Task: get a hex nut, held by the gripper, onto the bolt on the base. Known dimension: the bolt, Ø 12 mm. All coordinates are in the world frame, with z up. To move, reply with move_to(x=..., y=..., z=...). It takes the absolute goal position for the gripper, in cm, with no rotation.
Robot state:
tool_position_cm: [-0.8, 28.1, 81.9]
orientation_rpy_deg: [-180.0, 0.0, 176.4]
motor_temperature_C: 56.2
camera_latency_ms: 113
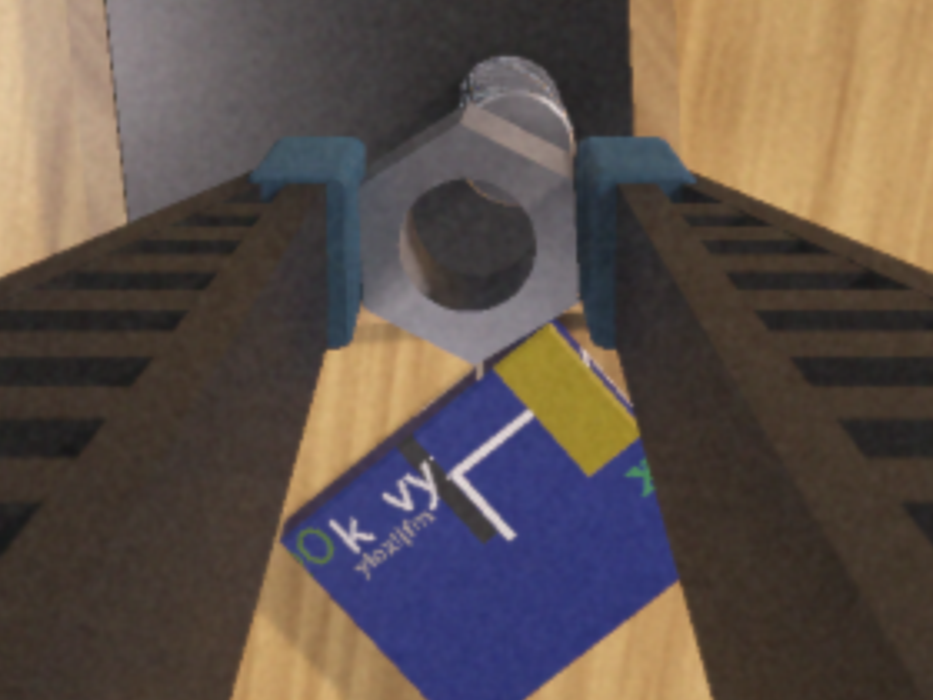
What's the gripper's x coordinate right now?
-0.8 cm
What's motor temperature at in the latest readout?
56.2 C
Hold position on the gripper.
move_to(x=-0.8, y=28.1, z=81.9)
